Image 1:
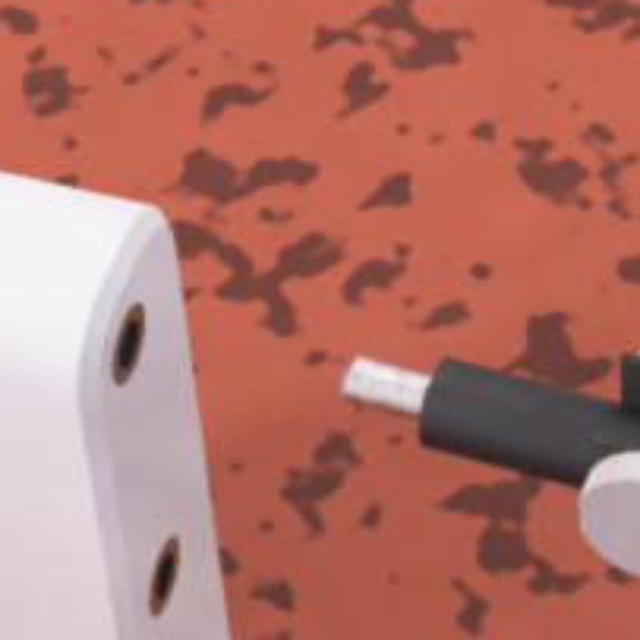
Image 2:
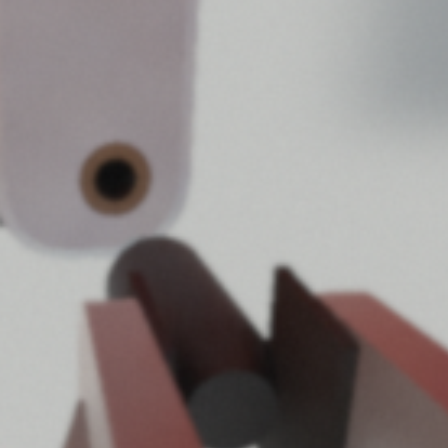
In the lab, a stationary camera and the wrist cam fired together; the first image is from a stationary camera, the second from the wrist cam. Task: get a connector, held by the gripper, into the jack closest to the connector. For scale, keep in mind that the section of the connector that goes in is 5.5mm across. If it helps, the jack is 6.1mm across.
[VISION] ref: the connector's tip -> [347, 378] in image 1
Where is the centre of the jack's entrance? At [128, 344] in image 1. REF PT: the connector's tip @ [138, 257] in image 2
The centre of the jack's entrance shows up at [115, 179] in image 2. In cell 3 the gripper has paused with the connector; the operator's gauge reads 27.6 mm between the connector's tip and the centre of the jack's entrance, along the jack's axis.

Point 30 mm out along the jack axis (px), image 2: [141, 235]

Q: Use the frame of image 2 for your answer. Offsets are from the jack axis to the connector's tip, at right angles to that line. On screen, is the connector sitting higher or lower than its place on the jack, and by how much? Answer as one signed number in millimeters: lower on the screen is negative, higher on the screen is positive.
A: -3.2 mm

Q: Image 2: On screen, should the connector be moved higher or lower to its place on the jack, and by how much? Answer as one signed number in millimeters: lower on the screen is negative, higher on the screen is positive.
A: +3.2 mm
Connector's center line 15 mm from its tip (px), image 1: [467, 410]
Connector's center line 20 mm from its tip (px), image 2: [172, 315]
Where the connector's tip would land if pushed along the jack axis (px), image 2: [115, 202]
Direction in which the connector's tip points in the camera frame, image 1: [-0.95, -0.21, 0.24]
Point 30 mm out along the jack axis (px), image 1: [368, 399]
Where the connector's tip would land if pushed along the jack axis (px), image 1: [126, 327]
